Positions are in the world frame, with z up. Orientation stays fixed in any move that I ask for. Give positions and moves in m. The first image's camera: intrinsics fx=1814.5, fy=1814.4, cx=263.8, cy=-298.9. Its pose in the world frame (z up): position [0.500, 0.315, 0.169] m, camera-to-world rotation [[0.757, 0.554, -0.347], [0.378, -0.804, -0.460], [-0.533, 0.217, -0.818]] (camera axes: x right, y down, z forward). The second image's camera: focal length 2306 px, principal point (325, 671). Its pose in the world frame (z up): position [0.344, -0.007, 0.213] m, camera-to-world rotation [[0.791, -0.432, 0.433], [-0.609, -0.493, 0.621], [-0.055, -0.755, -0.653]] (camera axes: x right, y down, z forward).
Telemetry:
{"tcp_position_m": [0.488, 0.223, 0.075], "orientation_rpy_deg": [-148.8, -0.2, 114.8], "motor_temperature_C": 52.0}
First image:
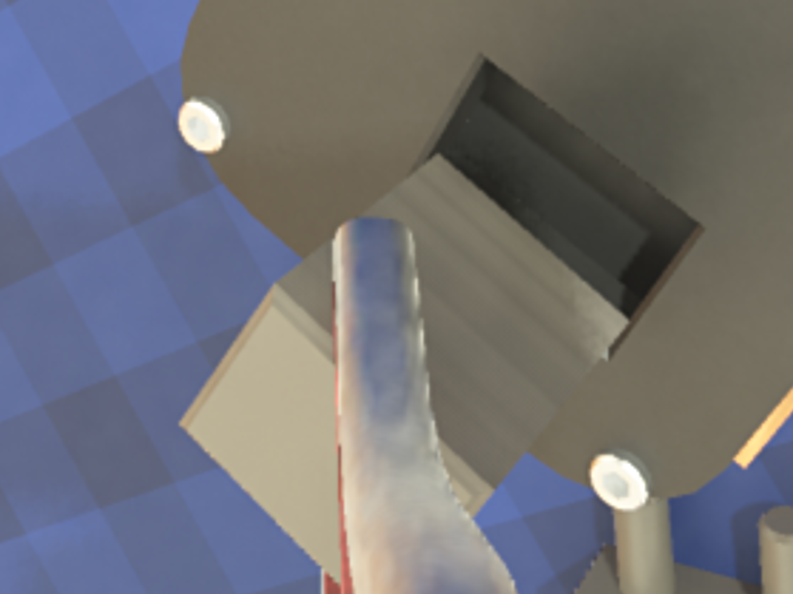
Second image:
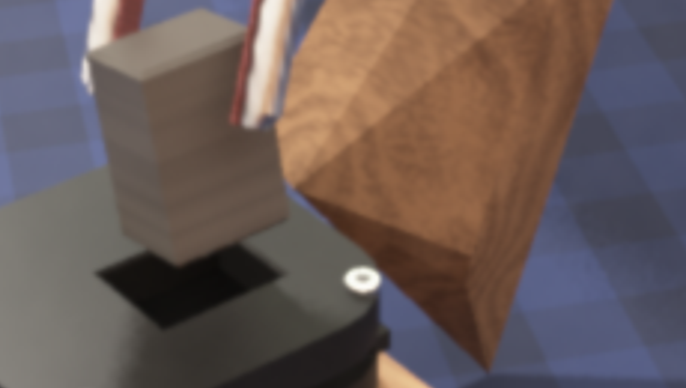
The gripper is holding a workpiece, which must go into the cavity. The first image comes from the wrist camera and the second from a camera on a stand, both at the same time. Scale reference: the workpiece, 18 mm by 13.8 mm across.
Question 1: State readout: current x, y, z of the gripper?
[0.488, 0.223, 0.075]
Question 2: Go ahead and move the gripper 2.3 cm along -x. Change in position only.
[-0.023, 0.000, 0.000]
